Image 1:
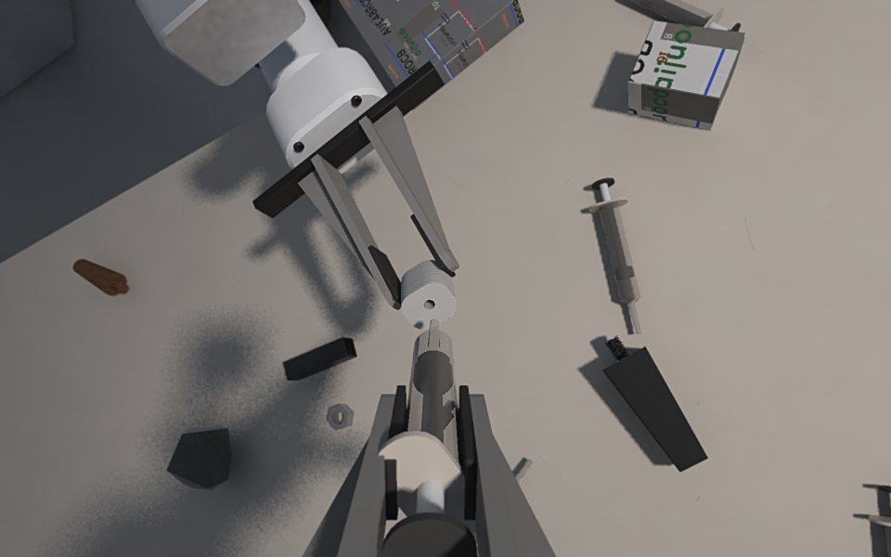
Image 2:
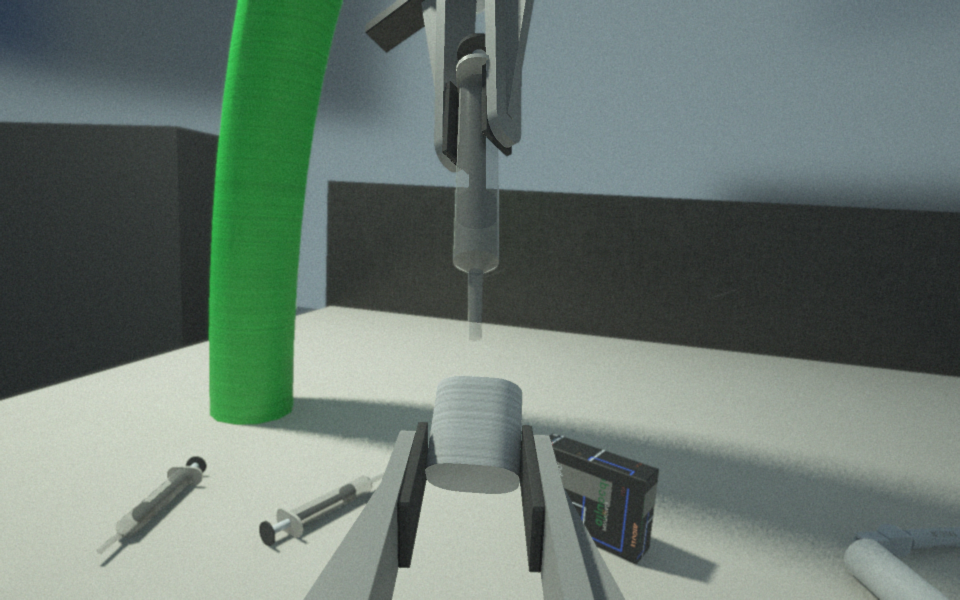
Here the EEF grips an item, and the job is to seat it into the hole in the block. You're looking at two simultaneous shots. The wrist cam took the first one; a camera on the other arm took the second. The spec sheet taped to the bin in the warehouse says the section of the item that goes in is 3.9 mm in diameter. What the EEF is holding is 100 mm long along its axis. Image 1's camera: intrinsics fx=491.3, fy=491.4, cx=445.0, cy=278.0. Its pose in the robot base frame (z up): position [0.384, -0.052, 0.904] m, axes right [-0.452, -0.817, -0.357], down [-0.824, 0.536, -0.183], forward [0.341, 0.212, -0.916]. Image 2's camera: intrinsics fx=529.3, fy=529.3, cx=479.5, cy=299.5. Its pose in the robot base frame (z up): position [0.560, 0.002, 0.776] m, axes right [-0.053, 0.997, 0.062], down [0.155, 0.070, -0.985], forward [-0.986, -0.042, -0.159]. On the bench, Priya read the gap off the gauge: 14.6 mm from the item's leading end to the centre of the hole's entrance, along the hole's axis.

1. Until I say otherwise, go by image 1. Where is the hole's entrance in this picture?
[429, 304]

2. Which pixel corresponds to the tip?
[434, 322]

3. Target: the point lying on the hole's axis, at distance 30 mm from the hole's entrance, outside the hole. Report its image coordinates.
[434, 353]

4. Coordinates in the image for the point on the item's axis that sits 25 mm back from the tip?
[433, 352]

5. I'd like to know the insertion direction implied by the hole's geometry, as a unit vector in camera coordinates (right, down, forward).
[-0.08, -0.48, 0.88]

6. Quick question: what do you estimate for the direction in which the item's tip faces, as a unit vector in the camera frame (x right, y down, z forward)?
[-0.01, -0.27, 0.96]

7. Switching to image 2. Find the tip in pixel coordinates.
[474, 338]

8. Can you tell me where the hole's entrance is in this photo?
[476, 393]

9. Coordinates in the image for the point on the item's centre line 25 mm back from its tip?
[476, 251]

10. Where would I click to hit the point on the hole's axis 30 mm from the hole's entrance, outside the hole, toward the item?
[486, 292]

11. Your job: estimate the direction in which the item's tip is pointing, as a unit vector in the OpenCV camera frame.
[-0.01, 0.91, -0.42]

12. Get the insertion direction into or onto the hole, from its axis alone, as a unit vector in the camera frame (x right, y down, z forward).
[-0.08, 0.79, -0.61]

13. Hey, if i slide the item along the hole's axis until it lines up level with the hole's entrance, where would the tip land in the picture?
[469, 391]

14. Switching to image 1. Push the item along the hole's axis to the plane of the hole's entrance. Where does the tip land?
[431, 301]

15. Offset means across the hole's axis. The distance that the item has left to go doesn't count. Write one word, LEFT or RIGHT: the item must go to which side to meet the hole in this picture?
LEFT

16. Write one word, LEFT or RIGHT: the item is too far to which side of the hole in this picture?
RIGHT

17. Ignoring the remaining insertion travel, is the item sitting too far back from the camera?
No.

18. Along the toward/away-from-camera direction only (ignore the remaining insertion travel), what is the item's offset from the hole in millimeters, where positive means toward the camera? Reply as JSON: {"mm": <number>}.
{"mm": 1}

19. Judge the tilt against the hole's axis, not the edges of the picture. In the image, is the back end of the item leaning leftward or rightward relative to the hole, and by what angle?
Leftward, 3°

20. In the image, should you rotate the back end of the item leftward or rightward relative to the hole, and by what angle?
Rightward, 3°

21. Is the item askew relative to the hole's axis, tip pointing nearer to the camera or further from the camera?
further

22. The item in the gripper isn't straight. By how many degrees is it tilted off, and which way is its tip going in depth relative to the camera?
13°, tip away from the camera

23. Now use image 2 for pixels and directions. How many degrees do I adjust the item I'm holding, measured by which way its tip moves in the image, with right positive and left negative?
-5°
